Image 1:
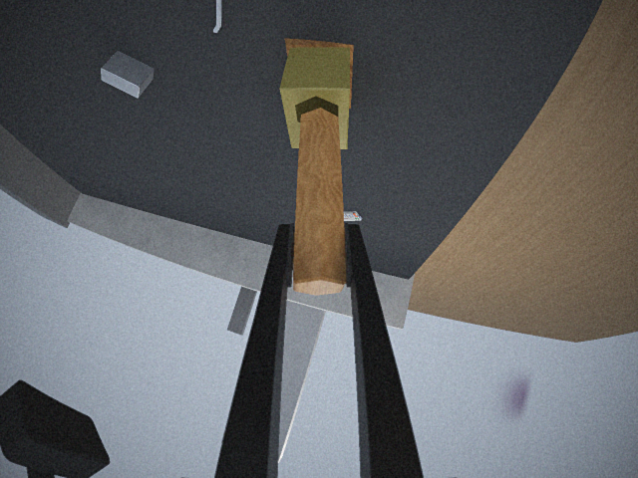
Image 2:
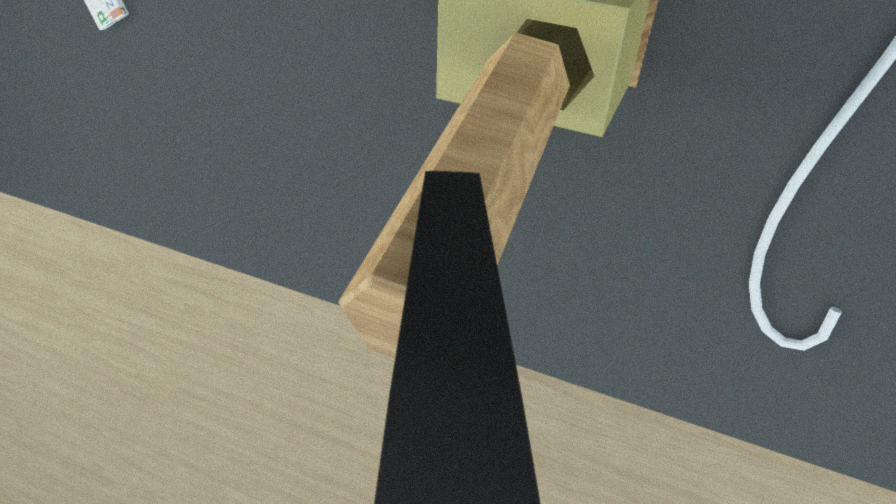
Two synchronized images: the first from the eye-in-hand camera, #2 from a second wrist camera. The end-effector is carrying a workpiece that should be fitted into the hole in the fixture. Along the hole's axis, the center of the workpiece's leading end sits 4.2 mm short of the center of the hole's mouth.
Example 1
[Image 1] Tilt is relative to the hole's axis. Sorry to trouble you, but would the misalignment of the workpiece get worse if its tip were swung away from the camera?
Yes
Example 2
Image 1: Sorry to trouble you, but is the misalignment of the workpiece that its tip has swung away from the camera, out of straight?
Yes
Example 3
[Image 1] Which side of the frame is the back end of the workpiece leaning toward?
Right
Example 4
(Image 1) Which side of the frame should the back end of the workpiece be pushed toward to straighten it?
Left
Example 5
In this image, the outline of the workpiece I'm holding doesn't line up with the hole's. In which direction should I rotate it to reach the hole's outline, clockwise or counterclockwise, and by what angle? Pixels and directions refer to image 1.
Counterclockwise, 7.4°.
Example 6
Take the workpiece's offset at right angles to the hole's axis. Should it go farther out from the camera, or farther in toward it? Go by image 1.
Farther in toward the camera, 4 mm.
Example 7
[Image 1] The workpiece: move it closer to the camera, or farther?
Closer
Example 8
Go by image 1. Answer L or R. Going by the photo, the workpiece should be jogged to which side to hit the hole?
L
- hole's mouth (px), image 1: x=317, y=113
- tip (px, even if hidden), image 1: x=318, y=122
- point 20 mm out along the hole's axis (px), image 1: x=315, y=135
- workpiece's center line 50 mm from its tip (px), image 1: x=318, y=179
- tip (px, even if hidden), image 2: x=528, y=71
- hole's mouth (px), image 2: x=545, y=66
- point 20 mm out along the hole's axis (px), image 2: x=526, y=90
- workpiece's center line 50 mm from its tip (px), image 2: x=486, y=155
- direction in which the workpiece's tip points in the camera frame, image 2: [0.32, -0.66, 0.68]
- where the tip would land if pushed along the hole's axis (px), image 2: x=532, y=66
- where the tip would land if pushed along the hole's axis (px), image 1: x=319, y=118
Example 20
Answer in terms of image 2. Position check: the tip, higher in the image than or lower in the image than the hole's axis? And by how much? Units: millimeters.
lower, 1 mm
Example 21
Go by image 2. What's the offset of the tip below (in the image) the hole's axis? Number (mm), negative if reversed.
1
